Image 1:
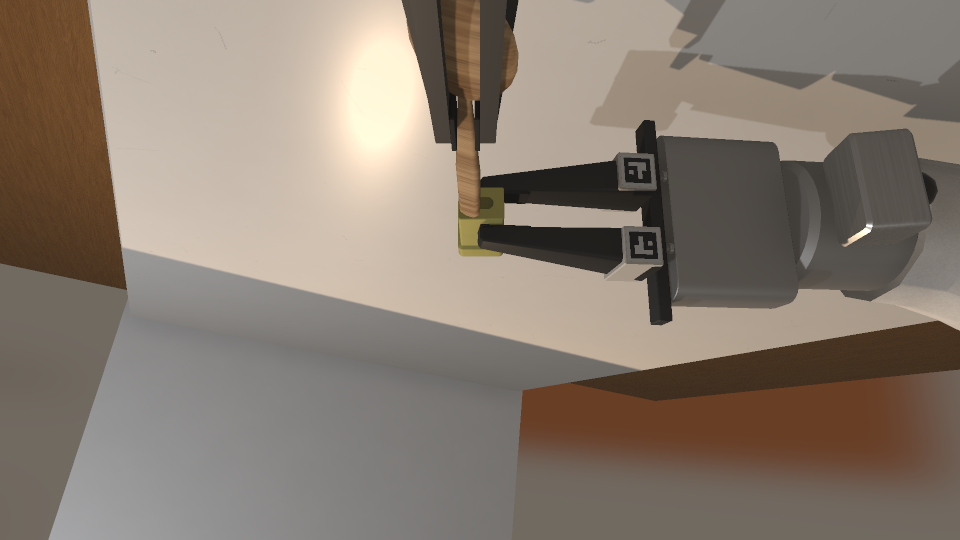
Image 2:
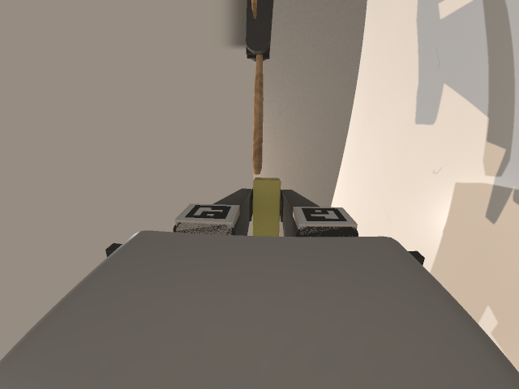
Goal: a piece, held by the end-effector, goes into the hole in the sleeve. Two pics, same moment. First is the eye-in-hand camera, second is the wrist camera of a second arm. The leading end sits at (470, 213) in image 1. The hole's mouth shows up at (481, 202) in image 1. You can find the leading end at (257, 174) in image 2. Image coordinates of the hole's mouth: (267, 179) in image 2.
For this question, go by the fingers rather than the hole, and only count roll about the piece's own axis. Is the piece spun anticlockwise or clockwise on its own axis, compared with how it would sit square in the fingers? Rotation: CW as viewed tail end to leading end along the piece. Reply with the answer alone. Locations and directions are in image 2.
clockwise

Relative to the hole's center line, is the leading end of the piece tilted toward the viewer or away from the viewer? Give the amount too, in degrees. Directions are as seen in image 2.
0.0°

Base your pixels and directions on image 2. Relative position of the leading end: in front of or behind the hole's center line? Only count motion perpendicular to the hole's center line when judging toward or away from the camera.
behind

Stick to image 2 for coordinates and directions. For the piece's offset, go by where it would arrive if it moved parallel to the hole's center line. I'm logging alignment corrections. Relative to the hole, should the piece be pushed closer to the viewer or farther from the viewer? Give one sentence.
It should be pushed closer to the viewer.

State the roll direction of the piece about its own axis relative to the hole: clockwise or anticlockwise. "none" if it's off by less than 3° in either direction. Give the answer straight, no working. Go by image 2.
clockwise

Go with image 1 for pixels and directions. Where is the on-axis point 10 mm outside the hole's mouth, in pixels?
(481, 193)

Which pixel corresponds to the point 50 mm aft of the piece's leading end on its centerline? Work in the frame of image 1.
(467, 160)

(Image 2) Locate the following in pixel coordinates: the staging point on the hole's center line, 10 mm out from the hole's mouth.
(267, 161)

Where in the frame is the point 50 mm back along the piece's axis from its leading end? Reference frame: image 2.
(258, 90)

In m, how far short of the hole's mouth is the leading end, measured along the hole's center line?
0.0023 m

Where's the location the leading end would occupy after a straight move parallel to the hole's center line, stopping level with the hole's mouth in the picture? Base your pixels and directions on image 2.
(257, 178)

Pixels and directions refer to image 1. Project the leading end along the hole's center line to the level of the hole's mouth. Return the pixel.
(470, 215)
